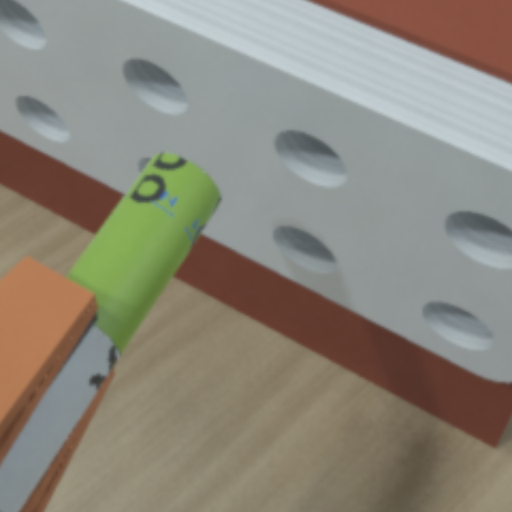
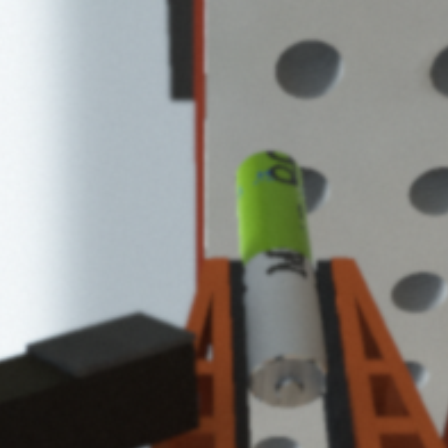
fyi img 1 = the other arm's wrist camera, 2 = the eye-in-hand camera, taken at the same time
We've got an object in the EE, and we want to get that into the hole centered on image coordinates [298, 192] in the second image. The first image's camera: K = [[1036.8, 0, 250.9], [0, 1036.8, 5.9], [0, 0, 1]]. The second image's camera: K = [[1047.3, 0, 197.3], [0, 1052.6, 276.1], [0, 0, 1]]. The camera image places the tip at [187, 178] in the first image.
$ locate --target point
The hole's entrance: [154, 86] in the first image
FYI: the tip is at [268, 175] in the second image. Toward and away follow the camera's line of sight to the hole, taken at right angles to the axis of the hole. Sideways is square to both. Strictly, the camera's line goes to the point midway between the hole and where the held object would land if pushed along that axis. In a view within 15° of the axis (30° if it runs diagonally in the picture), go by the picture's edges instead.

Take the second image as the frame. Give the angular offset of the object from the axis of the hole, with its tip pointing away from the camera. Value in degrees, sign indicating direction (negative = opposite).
+0.4
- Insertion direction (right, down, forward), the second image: [0.00, -0.69, 0.72]
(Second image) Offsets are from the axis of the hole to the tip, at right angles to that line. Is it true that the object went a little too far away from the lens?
No
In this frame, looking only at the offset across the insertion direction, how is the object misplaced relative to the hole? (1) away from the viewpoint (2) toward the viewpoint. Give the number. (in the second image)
2
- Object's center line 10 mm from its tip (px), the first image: [145, 240]
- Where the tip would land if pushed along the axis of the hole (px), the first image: [244, 98]
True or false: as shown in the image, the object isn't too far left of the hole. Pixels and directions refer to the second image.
False
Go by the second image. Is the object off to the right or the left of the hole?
It's off to the left.
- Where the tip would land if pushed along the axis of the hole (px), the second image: [263, 122]
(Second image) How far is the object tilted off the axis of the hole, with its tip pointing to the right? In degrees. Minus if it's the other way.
-0.6
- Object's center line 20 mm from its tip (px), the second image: [276, 259]
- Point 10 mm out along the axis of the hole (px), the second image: [302, 228]
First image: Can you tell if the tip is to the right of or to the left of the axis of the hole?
Right
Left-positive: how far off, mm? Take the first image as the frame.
-11.1 mm
